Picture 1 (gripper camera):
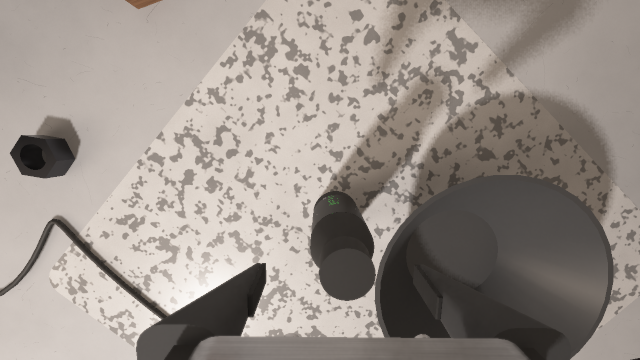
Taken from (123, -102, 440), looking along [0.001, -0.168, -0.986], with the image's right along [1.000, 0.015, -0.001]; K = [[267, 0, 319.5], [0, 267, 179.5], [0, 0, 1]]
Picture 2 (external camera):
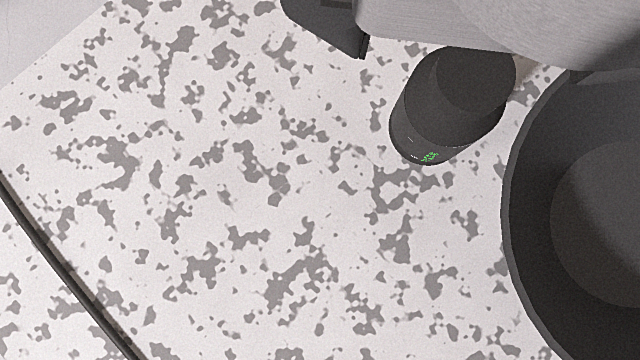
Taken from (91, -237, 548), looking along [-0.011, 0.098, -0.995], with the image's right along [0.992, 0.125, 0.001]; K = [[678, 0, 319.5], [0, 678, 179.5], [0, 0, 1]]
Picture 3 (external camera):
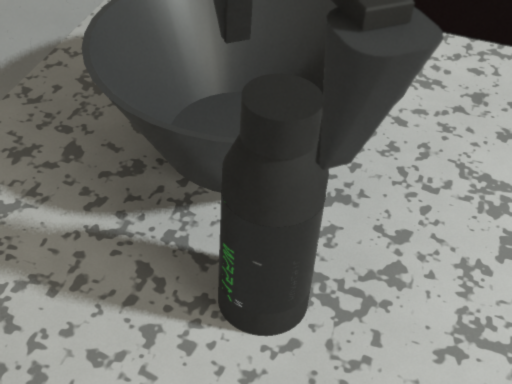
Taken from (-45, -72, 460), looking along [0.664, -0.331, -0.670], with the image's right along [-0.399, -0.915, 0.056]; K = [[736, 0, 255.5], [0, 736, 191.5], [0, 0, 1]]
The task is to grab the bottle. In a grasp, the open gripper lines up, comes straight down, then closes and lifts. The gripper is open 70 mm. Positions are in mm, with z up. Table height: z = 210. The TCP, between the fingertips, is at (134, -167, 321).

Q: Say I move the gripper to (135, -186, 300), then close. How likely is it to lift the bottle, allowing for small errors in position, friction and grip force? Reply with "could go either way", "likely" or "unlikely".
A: unlikely

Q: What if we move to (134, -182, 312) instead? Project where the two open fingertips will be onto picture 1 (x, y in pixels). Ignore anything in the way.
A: (270, 289) and (405, 290)

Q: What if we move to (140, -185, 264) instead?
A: (292, 255) and (393, 255)

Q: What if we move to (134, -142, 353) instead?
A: (246, 253) and (450, 255)

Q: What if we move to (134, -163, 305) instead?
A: (272, 250) and (403, 251)
